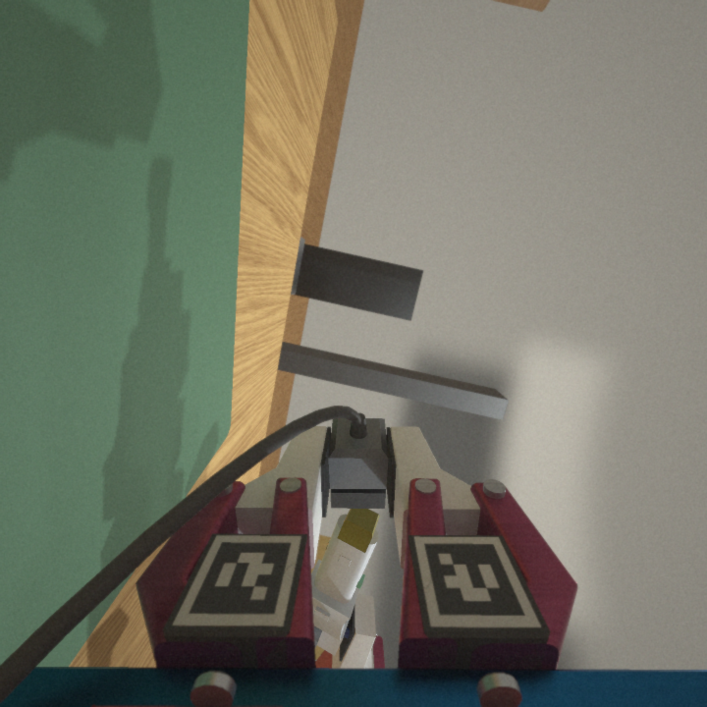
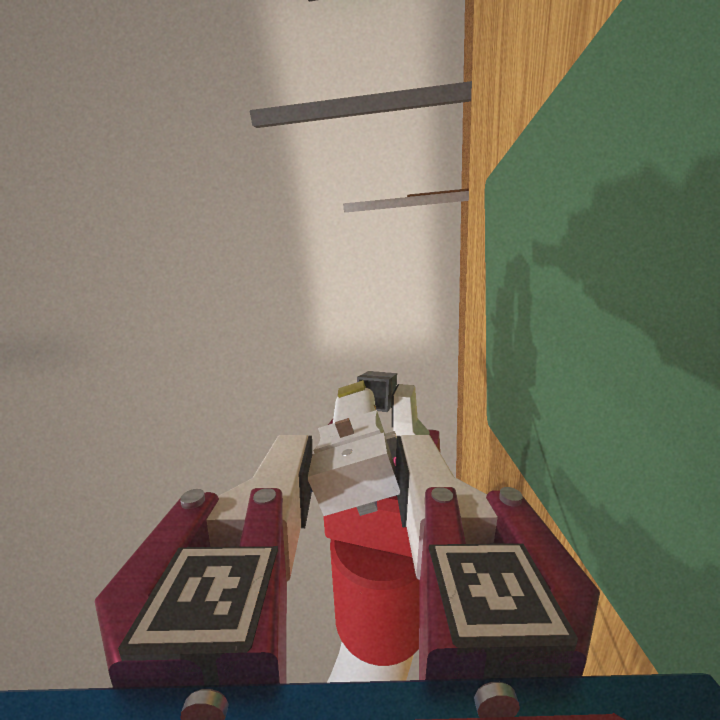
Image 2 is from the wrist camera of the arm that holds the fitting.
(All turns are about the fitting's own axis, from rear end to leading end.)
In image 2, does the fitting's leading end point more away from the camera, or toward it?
away
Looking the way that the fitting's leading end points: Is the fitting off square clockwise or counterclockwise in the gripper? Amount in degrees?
19° counterclockwise
